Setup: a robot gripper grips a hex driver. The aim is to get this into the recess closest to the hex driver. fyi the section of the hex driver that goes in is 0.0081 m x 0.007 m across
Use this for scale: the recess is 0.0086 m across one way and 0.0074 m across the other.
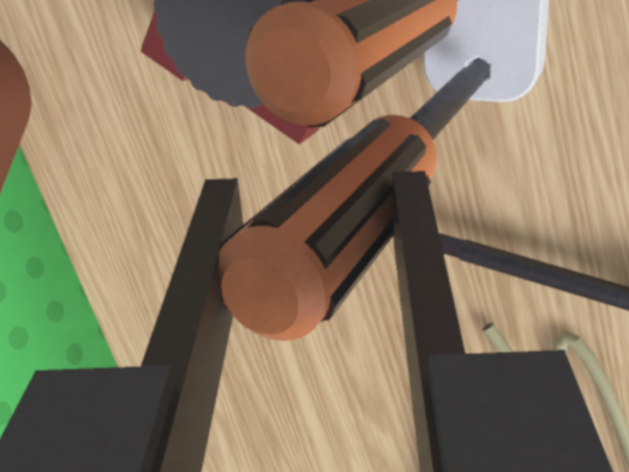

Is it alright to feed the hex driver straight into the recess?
Yes. It's lined up and straight, so slide it straight in.
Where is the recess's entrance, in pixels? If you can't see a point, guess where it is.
[478, 70]
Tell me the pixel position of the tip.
[473, 75]
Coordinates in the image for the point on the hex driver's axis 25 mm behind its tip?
[453, 95]
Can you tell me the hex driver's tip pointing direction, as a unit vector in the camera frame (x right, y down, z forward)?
[0.36, -0.39, 0.85]
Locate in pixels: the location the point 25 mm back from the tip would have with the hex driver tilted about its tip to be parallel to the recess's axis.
[453, 95]
